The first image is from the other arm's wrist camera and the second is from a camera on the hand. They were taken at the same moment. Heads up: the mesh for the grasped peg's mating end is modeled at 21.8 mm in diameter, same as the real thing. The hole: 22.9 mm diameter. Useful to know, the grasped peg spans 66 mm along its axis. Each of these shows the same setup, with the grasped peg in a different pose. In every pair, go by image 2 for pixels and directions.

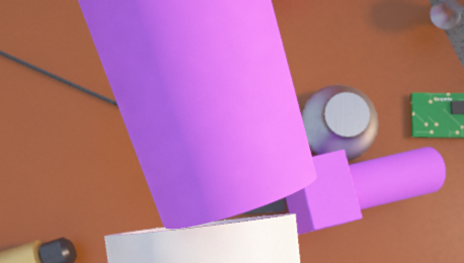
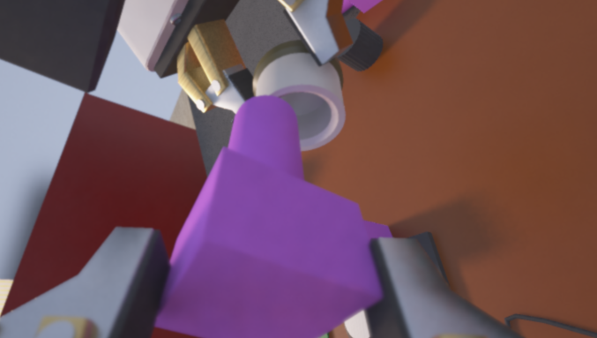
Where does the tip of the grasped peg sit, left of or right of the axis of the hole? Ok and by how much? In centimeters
Left, 1.2 cm
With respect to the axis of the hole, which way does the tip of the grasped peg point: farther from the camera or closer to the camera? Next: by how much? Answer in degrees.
Farther, 15°
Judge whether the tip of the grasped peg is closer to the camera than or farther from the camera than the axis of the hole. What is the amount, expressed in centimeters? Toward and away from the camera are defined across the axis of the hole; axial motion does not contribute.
Closer, 0.2 cm
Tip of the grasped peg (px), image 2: x=265, y=125
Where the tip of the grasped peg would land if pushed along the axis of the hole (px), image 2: x=265, y=119
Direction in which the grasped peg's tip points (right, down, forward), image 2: [0.04, -0.65, 0.76]
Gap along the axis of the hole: 0.3 cm

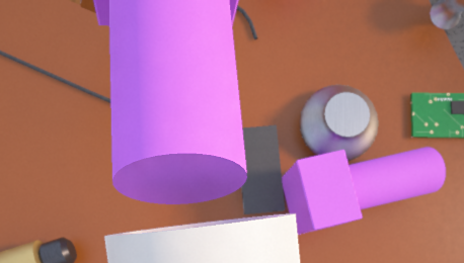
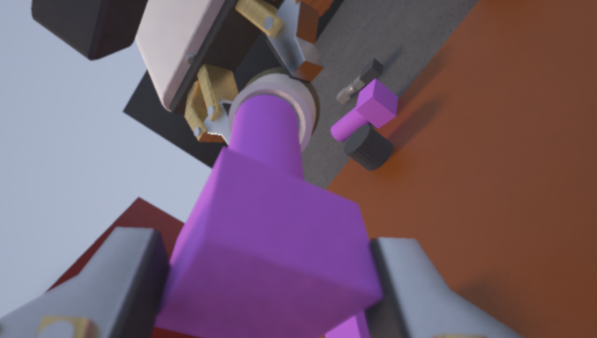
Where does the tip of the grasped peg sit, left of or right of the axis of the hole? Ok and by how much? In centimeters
0.0 cm
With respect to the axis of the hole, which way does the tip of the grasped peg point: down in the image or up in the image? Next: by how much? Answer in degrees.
Up, 11°
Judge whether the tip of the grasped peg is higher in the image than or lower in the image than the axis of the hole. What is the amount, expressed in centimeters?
Higher, 0.3 cm
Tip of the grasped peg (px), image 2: x=265, y=125
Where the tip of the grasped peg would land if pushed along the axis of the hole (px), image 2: x=270, y=119
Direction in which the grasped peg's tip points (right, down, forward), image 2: [0.04, -0.65, 0.76]
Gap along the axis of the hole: 0.7 cm
